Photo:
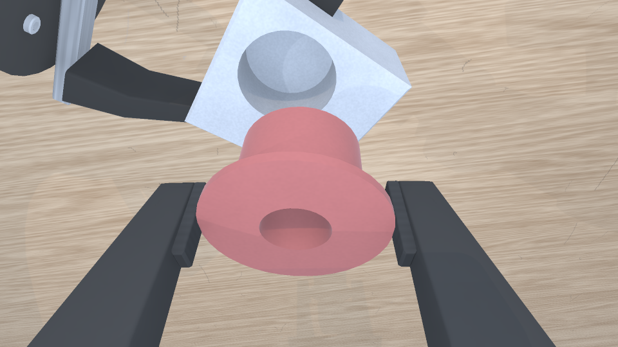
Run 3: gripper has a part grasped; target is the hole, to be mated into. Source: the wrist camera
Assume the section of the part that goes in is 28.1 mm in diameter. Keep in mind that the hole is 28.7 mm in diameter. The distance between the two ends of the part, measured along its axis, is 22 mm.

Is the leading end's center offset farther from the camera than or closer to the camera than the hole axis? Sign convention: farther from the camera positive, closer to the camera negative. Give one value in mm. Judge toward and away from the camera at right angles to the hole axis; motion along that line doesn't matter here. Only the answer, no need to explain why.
5
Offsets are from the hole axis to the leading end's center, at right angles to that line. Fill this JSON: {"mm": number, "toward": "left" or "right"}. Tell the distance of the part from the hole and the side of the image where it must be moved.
{"mm": 5, "toward": "left"}
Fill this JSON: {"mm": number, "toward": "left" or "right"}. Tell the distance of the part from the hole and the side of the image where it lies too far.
{"mm": 5, "toward": "right"}
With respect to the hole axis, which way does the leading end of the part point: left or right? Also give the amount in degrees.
2.0 degrees right
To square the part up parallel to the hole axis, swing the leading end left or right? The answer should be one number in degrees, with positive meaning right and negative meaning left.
-2.0
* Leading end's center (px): (301, 155)
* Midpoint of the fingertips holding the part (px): (296, 188)
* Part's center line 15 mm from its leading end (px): (297, 204)
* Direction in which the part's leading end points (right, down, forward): [0.04, -0.71, 0.70]
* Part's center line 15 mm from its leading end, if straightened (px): (300, 203)
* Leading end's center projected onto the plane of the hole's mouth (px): (302, 95)
